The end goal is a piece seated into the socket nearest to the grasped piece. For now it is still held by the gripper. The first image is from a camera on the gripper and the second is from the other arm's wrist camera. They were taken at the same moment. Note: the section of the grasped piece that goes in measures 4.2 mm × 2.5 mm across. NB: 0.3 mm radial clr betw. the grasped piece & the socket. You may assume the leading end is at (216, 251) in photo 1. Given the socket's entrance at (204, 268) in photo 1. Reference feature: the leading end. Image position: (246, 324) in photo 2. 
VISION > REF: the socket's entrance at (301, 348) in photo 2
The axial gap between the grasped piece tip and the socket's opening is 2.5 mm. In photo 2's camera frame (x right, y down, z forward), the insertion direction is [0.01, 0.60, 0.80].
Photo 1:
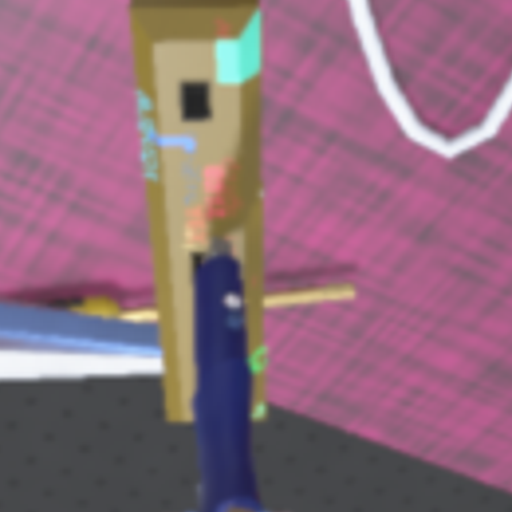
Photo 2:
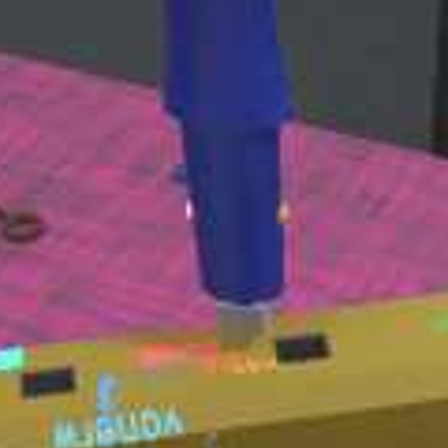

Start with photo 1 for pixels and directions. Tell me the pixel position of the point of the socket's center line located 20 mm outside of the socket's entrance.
(203, 387)

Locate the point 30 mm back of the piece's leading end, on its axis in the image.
(225, 440)

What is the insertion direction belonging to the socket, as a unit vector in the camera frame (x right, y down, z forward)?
[-0.02, -0.80, 0.60]

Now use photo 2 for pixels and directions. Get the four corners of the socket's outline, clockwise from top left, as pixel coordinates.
(274, 340), (323, 333), (329, 356), (279, 363)

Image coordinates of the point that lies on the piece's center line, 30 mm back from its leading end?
(221, 28)

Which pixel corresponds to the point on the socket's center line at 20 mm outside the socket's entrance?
(295, 176)

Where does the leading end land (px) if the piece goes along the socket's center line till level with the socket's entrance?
(247, 343)

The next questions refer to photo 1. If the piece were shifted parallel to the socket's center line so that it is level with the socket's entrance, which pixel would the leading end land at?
(216, 236)

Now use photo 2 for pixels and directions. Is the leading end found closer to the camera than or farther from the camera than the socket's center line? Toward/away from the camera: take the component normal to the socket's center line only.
Farther

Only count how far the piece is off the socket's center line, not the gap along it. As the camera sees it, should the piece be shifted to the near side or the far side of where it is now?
the near side

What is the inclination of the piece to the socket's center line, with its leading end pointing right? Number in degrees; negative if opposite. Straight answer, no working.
0

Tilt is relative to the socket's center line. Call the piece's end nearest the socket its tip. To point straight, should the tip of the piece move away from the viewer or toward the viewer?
away

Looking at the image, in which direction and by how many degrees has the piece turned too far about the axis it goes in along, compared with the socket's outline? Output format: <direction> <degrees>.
clockwise 23

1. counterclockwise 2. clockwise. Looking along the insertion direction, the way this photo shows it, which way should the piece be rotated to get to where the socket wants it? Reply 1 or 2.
1

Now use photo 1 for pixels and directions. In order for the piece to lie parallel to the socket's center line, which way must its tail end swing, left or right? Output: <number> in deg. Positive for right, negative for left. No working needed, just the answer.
-2

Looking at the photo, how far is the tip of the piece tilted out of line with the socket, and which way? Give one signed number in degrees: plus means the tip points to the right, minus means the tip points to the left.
-2°
